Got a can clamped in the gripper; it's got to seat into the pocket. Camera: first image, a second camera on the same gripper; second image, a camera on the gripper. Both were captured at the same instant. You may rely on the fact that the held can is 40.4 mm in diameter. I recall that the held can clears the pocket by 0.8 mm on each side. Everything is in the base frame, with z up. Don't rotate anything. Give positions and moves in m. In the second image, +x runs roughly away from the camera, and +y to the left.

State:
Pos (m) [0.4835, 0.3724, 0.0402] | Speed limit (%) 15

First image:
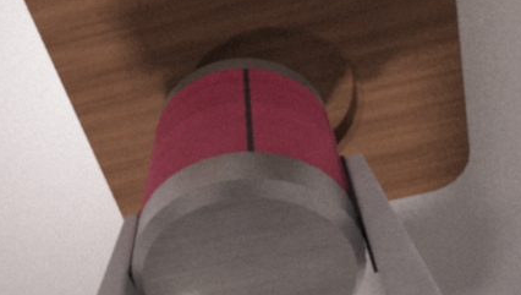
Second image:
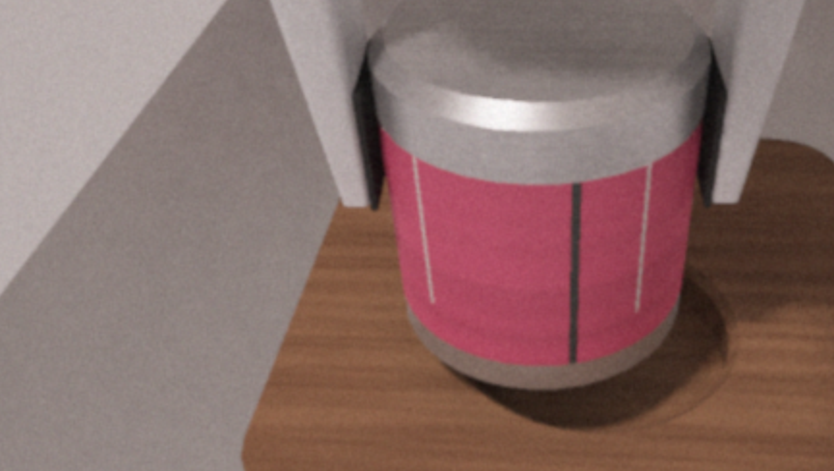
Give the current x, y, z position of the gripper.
[0.4835, 0.3724, 0.0402]

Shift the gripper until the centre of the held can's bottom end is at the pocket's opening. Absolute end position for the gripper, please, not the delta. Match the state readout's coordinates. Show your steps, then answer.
Now at [0.4835, 0.3724, 0.0402]
Move by [0.0001, -0.0079, -0.0044]
x: 0.4835 + 0.0001 = 0.4836
y: 0.3724 - 0.0079 = 0.3645
z: 0.0402 - 0.0044 = 0.0358
Final answer: [0.4836, 0.3645, 0.0358]
